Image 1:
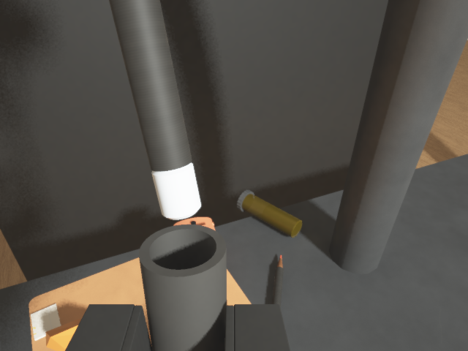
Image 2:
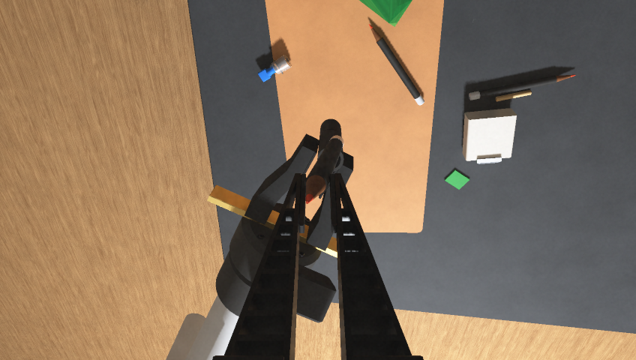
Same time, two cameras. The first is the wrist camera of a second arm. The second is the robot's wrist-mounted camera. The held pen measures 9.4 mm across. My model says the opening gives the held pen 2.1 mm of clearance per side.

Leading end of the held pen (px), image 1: (182, 212)
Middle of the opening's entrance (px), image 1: (183, 247)
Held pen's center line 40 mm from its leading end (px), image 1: (141, 31)
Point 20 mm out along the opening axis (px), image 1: (176, 155)
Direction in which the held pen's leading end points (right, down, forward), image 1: [0.15, 0.93, 0.34]
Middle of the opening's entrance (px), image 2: (330, 159)
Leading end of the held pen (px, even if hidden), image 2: (336, 142)
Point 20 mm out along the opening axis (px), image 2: (330, 170)
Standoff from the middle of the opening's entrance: 0.8 mm
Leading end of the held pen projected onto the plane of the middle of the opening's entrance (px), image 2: (336, 141)
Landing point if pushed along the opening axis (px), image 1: (182, 215)

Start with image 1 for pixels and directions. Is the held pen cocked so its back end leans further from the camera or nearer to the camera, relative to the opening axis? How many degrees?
Further, 6°

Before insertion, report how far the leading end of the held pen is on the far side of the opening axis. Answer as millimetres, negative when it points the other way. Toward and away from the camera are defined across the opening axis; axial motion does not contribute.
13.0
